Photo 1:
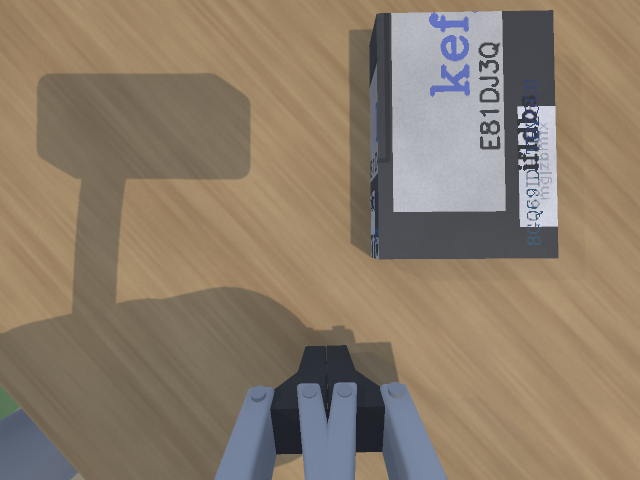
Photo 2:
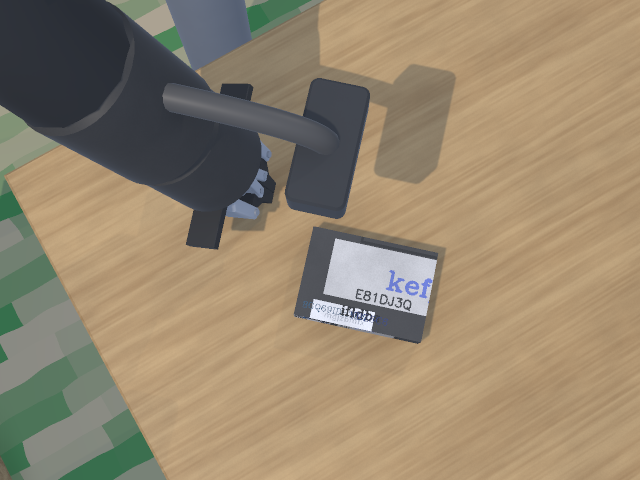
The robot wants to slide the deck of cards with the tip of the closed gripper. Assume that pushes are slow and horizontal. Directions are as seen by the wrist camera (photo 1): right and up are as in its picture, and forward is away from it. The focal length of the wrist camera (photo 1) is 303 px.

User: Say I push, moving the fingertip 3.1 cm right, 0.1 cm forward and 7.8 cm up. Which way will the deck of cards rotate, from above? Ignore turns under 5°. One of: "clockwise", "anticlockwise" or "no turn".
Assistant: clockwise
